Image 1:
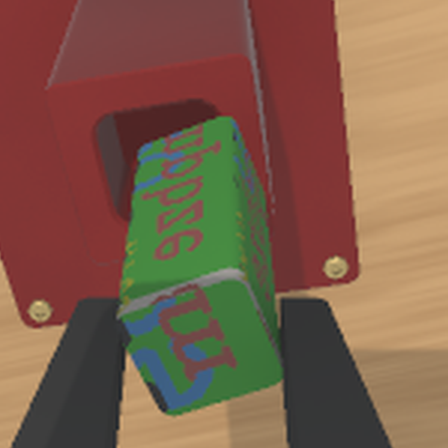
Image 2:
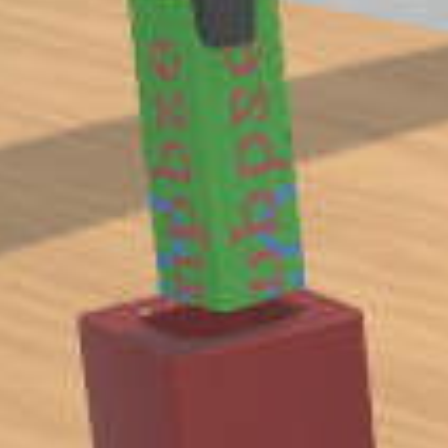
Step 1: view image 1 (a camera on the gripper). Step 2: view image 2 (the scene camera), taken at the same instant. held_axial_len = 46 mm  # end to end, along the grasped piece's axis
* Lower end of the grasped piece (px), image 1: x=202, y=175
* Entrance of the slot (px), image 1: x=164, y=167
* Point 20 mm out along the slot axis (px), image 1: x=159, y=229
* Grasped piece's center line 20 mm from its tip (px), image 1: x=201, y=240
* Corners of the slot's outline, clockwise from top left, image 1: x=91, y=120, x=214, y=99, x=234, y=211, x=119, y=229
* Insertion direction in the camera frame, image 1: [0.00, -0.59, 0.81]
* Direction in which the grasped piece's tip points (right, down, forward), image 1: [0.00, -0.59, 0.81]
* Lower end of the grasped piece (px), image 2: x=232, y=290
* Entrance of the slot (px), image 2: x=218, y=313
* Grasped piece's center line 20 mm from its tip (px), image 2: x=218, y=148
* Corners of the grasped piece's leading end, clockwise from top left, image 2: x=154, y=295, x=239, y=268, x=311, y=284, x=226, y=312
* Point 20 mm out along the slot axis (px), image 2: x=203, y=173
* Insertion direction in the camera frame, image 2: [0.08, 0.93, 0.37]
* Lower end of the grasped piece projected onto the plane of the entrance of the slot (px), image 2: x=236, y=321
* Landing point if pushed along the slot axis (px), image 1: x=202, y=162
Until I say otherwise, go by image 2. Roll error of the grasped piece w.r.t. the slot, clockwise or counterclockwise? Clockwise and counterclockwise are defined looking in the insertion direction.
Counterclockwise
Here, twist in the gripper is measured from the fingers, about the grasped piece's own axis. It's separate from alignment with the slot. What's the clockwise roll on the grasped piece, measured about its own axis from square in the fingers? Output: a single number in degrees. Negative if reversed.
-22
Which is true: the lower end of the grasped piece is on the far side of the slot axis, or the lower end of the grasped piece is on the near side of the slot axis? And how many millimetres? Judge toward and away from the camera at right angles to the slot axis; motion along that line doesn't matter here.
5.4 mm to the near side
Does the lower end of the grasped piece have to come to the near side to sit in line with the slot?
No
